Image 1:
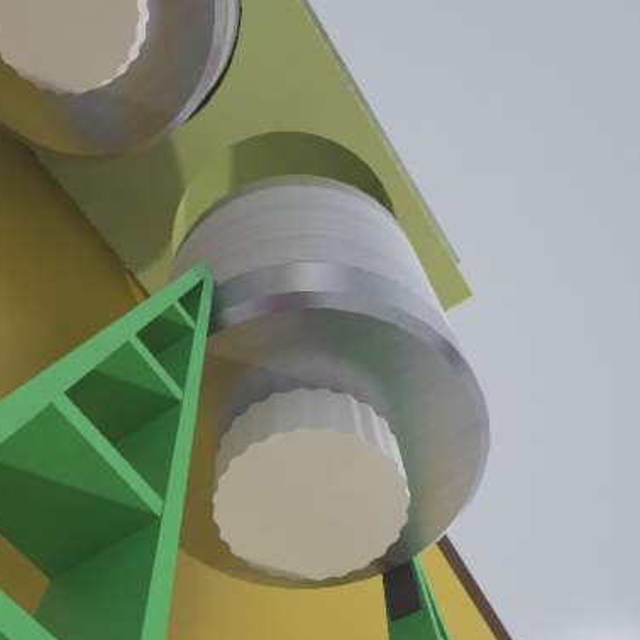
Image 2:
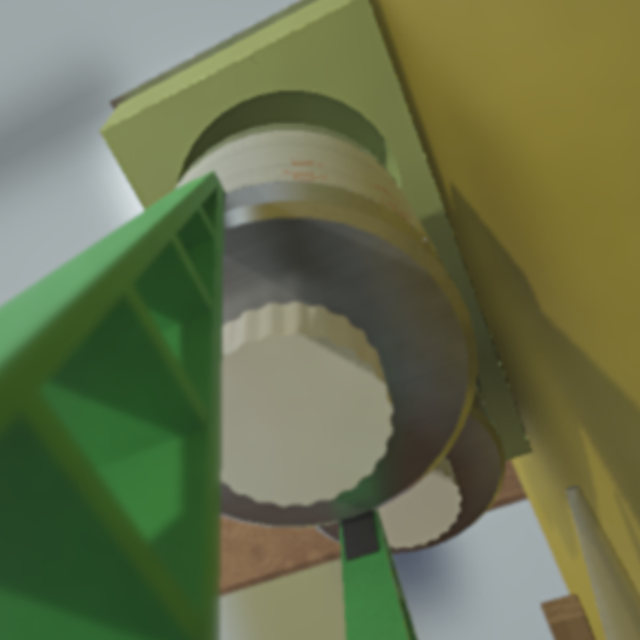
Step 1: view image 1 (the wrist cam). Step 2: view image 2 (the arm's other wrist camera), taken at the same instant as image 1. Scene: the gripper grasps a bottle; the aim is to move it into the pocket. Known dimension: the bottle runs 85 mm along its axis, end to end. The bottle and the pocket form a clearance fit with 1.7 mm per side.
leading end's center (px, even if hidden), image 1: (292, 301)
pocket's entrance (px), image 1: (284, 252)
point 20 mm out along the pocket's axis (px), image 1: (284, 273)
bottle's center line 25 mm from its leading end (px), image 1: (296, 345)
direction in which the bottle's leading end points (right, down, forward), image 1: [0.02, -0.56, 0.83]
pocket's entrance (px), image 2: (287, 208)
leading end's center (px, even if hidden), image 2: (285, 251)
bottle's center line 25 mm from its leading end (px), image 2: (286, 287)
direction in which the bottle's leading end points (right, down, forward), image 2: [0.06, -0.46, 0.88]
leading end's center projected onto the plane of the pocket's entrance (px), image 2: (282, 203)
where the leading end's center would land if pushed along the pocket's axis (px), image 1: (291, 256)
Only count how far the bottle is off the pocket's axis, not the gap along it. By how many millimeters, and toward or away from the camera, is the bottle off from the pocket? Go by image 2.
2 mm toward the camera.
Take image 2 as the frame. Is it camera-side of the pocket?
Yes.
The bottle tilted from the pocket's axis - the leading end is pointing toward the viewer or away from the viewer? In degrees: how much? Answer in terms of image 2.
3° away
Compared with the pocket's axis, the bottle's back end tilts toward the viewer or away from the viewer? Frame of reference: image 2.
toward
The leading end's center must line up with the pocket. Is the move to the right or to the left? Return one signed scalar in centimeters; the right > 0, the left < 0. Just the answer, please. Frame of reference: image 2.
0.2
